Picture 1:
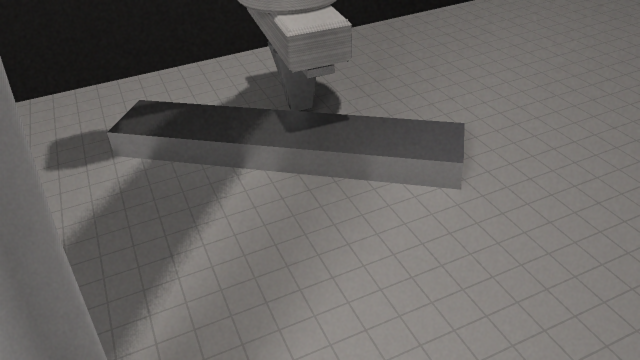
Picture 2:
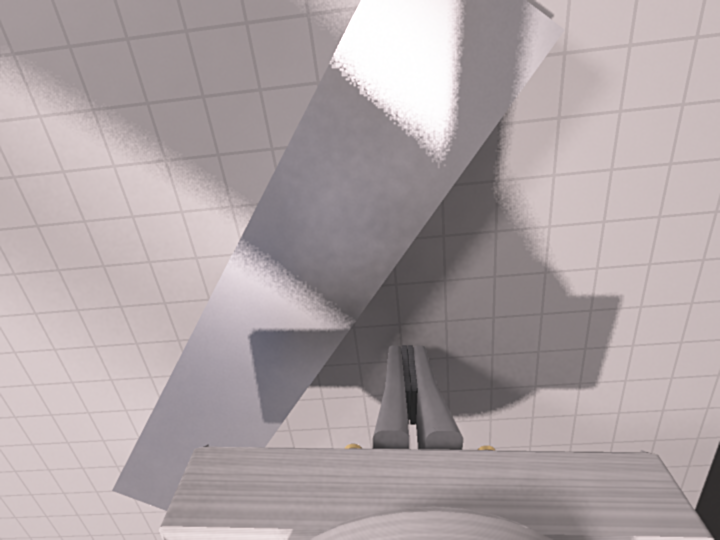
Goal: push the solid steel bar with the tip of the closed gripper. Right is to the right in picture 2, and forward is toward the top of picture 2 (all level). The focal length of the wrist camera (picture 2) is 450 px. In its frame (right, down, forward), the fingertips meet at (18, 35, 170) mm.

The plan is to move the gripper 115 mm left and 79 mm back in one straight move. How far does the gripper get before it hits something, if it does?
About 45 mm
